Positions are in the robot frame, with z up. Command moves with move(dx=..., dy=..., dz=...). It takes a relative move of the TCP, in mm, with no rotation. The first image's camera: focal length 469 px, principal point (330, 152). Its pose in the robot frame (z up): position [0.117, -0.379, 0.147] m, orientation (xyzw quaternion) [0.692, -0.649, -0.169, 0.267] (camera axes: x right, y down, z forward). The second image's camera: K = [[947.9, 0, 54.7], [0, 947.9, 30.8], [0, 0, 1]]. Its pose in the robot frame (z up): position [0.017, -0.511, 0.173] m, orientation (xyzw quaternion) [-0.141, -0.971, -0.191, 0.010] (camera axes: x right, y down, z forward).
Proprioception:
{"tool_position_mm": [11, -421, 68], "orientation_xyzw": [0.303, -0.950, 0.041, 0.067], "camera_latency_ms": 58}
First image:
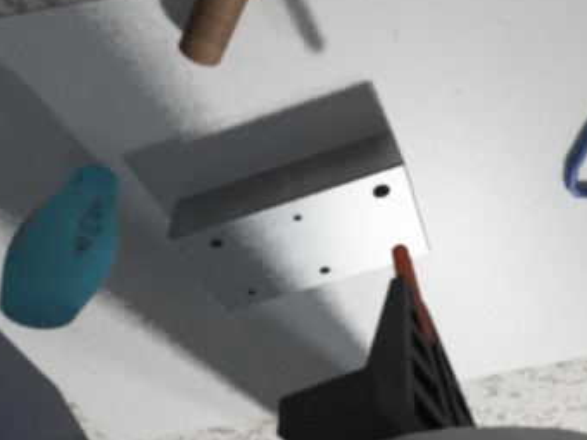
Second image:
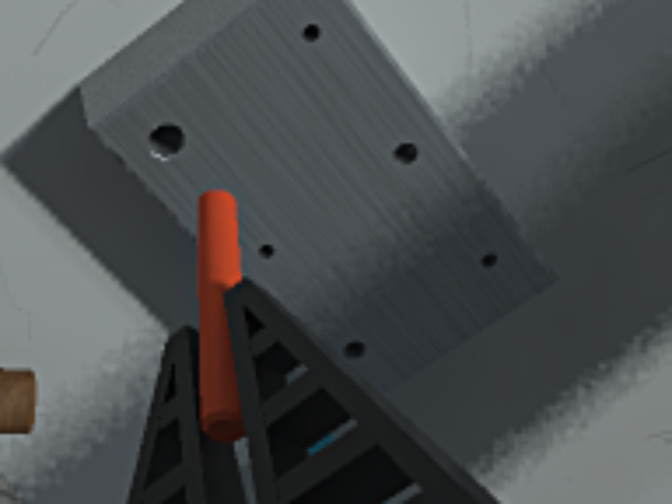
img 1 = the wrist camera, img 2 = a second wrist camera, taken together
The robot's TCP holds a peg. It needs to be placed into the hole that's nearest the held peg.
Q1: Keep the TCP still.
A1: move(dx=0, dy=0, dz=0)
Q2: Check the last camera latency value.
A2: 58 ms
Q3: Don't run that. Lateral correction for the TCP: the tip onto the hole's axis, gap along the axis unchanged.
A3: move(dx=4, dy=2, dz=0)
